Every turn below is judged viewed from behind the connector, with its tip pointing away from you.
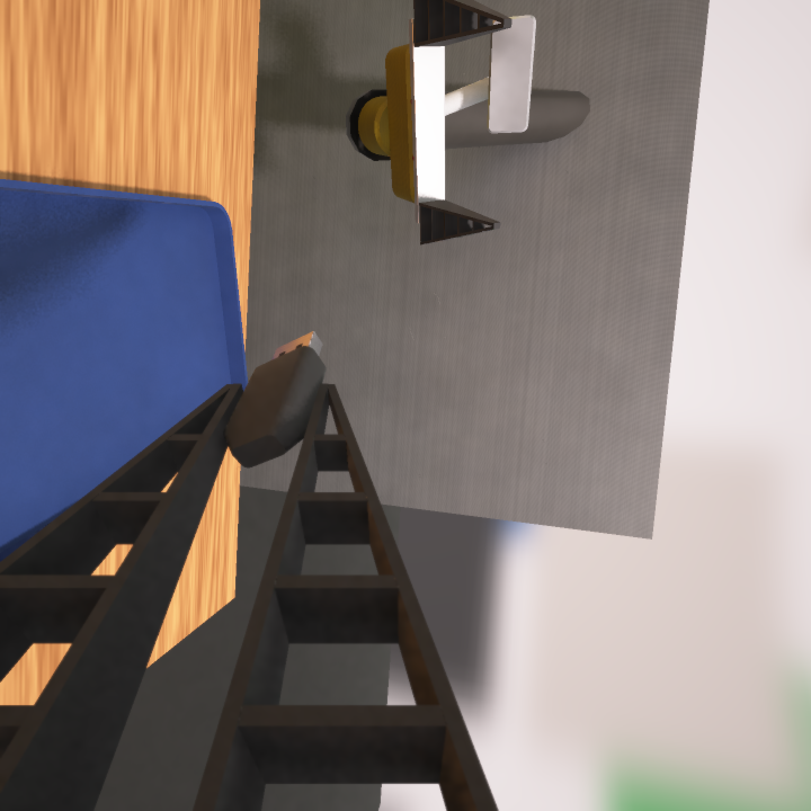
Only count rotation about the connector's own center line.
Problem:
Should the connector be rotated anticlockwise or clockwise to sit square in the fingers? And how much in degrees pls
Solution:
Clockwise, 27°
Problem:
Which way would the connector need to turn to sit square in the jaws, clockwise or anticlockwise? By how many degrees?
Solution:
Clockwise, 27°
